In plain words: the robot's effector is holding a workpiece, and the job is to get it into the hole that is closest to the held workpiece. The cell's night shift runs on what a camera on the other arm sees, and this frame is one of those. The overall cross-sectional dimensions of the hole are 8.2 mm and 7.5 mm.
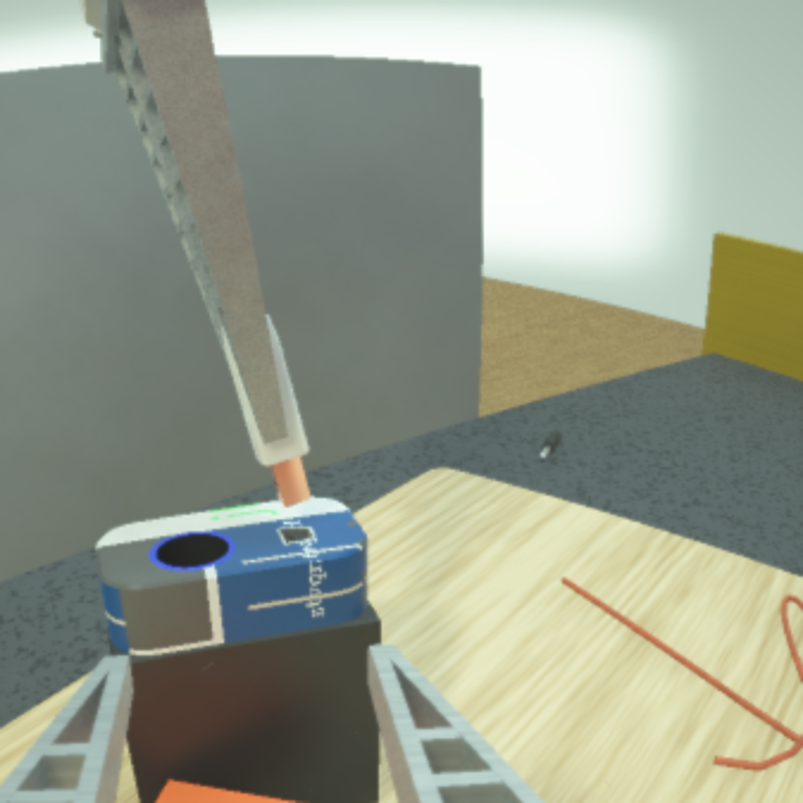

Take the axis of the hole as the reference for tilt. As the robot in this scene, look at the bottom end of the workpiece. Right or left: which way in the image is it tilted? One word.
right

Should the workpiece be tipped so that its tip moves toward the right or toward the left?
Its tip should move toward the left.

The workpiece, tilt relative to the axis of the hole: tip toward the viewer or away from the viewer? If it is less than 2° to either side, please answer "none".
Toward

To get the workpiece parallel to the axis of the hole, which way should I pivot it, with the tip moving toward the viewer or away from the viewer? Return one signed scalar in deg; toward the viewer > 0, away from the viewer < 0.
-7.3

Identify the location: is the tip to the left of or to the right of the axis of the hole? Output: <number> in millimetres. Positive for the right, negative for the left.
0.0

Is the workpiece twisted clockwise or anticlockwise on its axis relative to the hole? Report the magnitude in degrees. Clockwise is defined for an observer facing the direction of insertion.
Can't tell exactly from this view: somewhere between 18.0° clockwise and 18.0° anticlockwise. A closer look or another angle would help.

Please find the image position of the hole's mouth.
(296, 534)

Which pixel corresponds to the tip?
(295, 500)

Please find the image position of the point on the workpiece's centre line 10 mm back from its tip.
(285, 463)

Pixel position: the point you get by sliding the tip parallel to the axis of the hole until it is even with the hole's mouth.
(296, 534)
